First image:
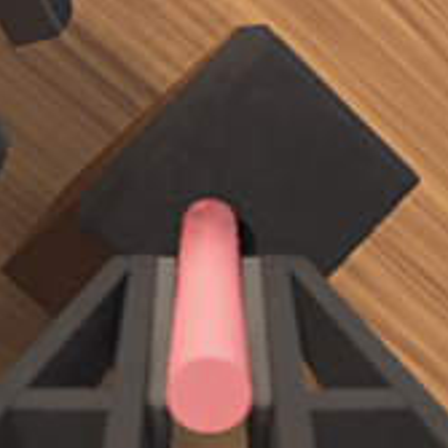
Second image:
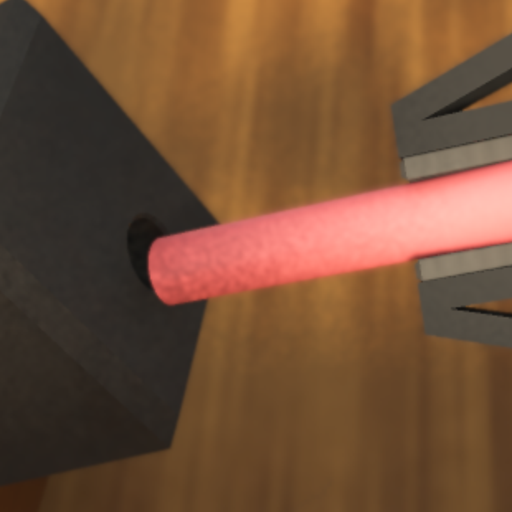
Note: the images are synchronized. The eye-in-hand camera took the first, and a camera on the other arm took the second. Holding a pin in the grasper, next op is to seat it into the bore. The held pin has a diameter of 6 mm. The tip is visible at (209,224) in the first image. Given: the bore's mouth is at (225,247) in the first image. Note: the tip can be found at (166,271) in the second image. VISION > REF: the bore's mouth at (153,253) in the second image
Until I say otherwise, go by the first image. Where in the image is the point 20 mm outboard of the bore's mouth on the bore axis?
(248,287)
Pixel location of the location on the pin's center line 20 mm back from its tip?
(209,278)
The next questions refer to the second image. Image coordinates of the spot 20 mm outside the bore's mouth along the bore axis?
(344,186)
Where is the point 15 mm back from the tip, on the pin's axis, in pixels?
(322,239)
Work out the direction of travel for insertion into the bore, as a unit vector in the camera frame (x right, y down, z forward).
[-0.77, 0.18, 0.62]
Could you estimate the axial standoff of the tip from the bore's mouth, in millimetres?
3.1 mm
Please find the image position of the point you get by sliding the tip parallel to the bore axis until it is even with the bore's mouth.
(139,280)
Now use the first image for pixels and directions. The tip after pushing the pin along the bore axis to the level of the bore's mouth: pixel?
(206,219)
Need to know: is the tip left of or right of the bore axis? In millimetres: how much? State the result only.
Left, 2.3 mm
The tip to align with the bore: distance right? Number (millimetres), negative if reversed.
2.3
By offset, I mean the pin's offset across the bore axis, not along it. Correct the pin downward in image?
Yes
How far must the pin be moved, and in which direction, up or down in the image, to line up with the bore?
3.3 mm down
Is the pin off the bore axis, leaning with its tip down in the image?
No
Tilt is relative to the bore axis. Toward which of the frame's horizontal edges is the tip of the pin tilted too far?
Toward the top edge
